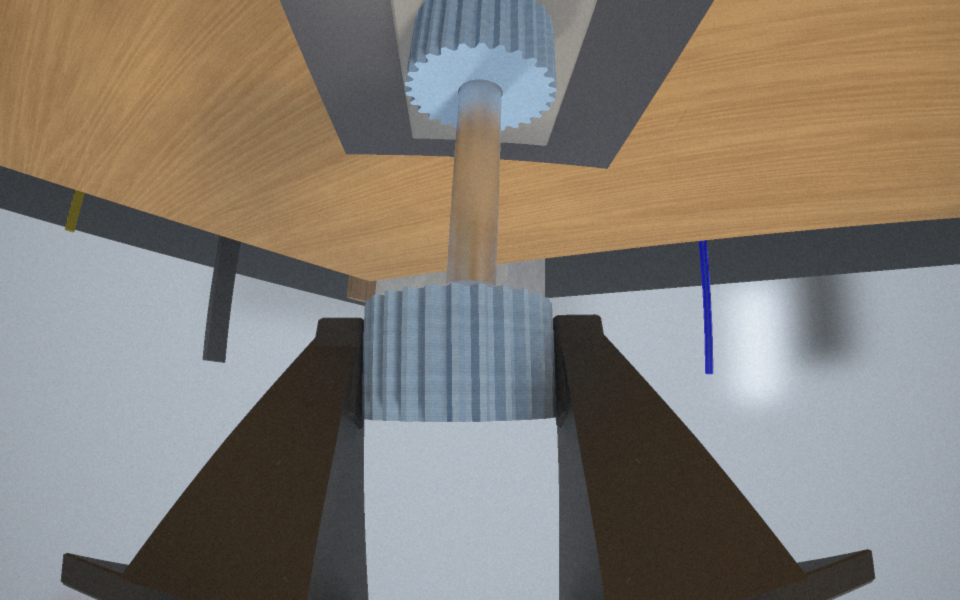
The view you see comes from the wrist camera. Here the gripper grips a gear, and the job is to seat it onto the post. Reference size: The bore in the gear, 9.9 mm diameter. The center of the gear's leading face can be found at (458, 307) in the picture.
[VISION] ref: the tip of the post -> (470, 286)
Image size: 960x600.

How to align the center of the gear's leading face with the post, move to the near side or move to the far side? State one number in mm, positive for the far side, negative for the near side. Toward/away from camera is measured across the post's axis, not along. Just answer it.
2.7

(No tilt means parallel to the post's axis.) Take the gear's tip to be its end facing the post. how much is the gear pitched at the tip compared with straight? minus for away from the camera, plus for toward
-2°

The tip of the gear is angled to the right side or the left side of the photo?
It is angled to the left side.

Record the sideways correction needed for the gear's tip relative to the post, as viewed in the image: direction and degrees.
Right, 3°

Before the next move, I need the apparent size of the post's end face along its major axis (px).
50

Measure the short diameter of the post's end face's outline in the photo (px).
11

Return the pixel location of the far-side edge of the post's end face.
(470, 291)

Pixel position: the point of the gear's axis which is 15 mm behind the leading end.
(459, 390)

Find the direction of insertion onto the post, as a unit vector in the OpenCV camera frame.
[0.04, -0.98, 0.19]

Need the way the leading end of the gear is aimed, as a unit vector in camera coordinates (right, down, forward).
[-0.02, -0.97, 0.23]

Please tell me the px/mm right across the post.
5.3

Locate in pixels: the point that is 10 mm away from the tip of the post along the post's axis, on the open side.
(468, 338)

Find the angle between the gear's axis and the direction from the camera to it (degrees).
77

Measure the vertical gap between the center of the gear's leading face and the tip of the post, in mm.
4.7

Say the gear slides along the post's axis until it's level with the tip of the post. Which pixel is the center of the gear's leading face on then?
(459, 282)
